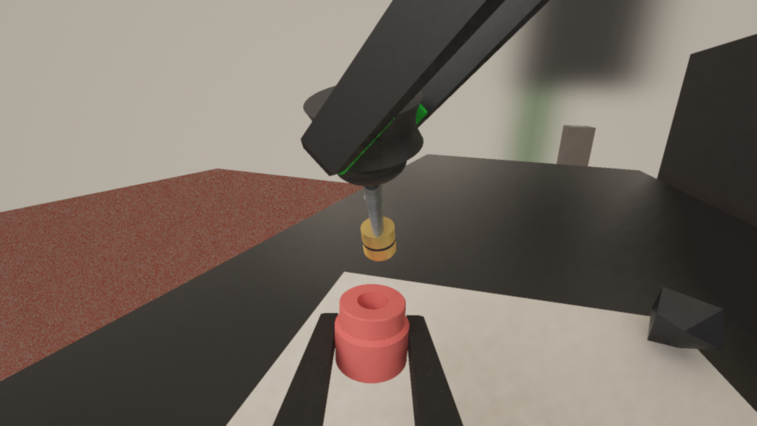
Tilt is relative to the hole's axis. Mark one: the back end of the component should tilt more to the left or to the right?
right
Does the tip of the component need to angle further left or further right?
Further left
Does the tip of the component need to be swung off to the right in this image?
No.
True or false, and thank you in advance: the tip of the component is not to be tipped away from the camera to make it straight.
True
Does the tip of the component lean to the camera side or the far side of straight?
It leans to the far side, by 19°.
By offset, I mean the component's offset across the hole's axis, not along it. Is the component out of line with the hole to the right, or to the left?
right
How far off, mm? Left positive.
-1.9 mm
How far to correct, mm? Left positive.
1.9 mm
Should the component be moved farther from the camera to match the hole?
Yes
